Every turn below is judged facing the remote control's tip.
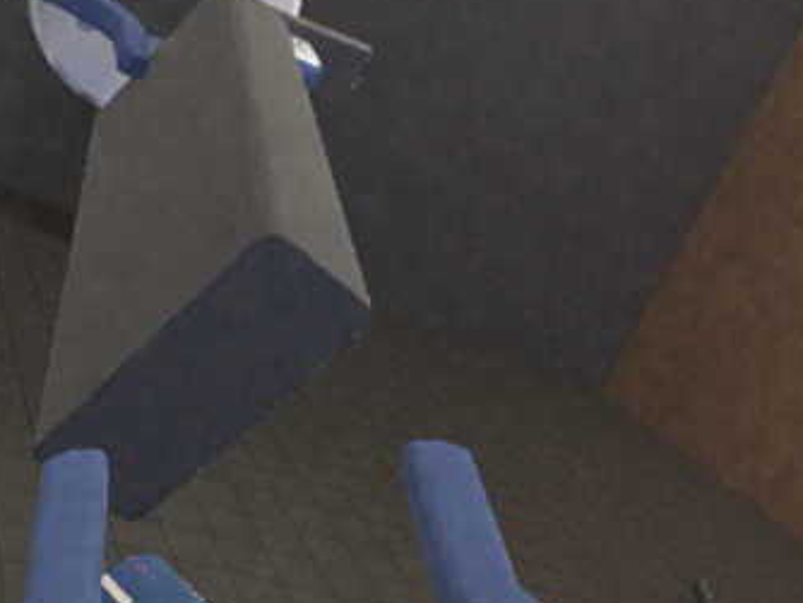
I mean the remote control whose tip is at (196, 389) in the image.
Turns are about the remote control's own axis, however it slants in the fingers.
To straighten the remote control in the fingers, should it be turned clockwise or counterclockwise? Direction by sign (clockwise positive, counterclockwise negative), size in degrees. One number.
-18
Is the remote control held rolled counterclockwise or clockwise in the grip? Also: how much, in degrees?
Clockwise, 18 degrees
